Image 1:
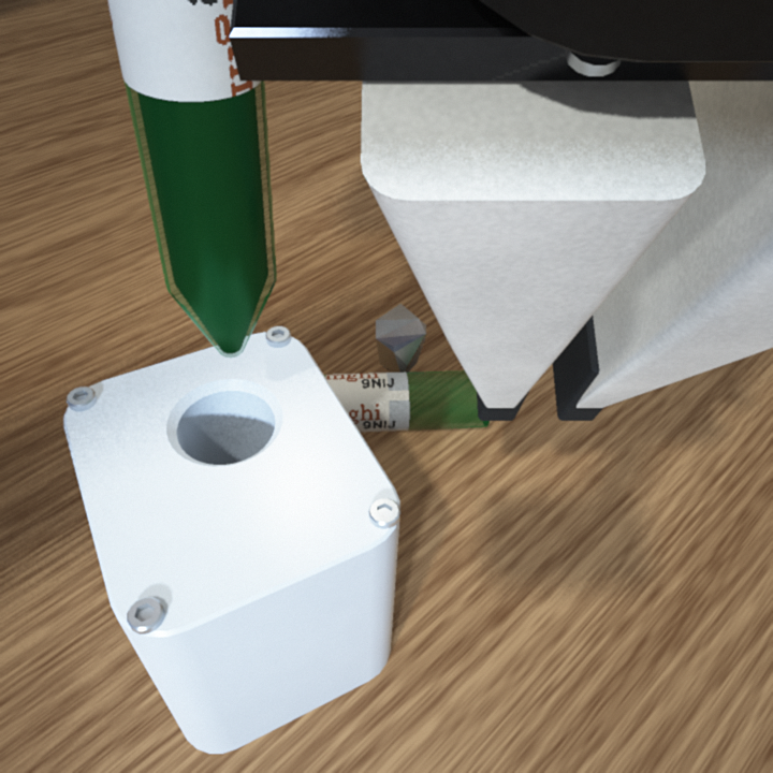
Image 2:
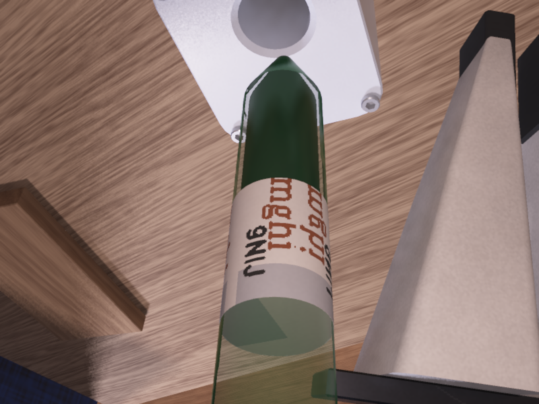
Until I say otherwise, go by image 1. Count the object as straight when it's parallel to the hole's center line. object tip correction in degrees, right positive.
2.3
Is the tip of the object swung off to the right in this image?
No.
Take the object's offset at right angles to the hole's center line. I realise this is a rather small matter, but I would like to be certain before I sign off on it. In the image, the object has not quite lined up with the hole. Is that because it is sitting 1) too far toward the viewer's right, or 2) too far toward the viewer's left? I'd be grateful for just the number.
1
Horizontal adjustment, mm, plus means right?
-4.4 mm
